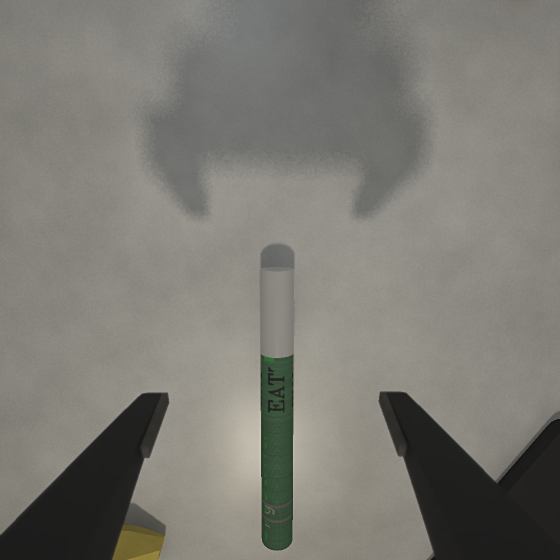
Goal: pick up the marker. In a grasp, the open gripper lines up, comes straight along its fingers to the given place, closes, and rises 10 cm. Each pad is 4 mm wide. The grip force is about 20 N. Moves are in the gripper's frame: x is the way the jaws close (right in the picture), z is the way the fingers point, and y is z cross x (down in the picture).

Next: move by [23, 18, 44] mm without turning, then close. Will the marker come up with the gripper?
No.

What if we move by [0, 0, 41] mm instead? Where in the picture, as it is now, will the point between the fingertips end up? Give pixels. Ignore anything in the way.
[274, 326]

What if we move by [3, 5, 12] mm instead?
[283, 383]

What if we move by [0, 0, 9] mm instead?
[274, 377]

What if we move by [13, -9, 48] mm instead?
[307, 298]
